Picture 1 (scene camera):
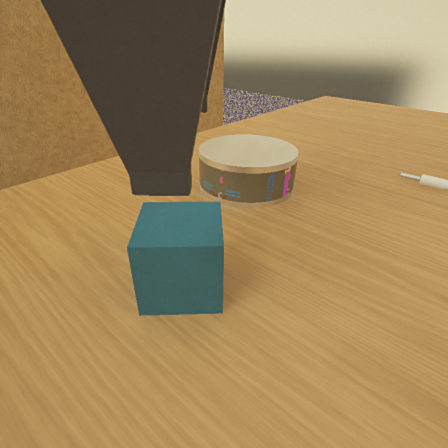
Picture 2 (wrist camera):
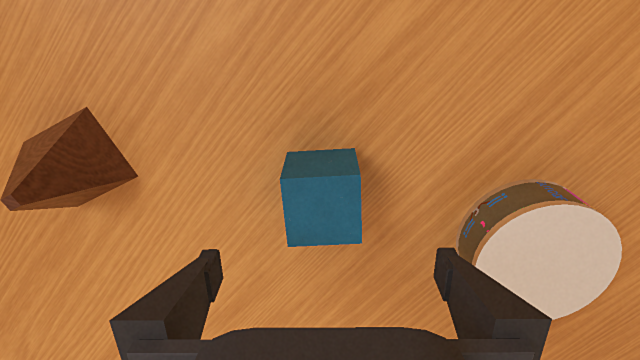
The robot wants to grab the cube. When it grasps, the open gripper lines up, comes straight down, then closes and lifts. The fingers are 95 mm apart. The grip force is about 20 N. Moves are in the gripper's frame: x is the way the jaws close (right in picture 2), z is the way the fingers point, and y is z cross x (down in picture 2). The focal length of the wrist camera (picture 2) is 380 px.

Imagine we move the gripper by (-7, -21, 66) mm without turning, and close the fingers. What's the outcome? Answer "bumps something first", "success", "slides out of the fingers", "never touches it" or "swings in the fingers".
success

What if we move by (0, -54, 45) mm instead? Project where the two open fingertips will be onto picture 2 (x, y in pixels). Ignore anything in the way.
(231, 119) and (422, 116)

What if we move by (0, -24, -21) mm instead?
(199, 245) and (457, 243)
